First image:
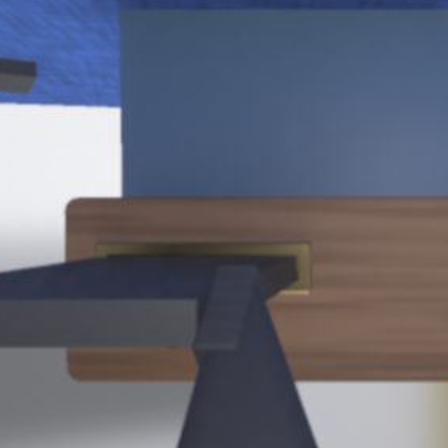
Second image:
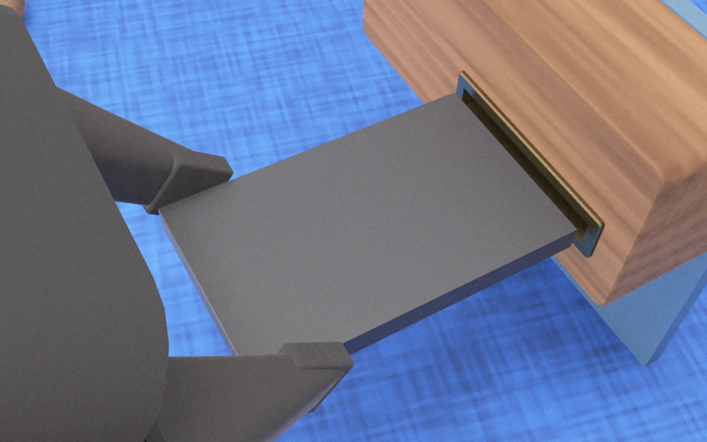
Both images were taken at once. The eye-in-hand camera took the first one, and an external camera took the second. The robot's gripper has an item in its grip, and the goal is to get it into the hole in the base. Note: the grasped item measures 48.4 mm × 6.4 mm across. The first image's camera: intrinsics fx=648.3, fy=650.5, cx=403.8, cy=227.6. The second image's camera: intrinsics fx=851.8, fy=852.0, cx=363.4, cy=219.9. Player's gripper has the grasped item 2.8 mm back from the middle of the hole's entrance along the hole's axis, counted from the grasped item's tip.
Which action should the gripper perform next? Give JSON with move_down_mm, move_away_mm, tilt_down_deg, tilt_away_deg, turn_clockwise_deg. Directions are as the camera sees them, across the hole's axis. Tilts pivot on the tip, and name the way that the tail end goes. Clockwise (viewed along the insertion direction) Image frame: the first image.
{"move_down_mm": 0.0, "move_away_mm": -0.1, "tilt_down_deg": 0, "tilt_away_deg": 0, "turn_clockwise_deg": 0}
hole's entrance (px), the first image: (202, 267)
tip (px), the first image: (199, 269)
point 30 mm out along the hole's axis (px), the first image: (157, 281)
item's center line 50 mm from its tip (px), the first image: (108, 295)
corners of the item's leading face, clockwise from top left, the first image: (102, 256), (295, 256), (295, 281), (102, 281)
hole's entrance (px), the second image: (519, 161)
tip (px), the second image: (510, 165)
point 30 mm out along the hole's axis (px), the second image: (412, 208)
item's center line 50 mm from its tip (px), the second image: (323, 247)
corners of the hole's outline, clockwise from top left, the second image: (463, 87), (588, 224), (581, 242), (460, 106)
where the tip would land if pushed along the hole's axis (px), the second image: (519, 161)
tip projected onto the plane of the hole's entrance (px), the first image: (202, 267)
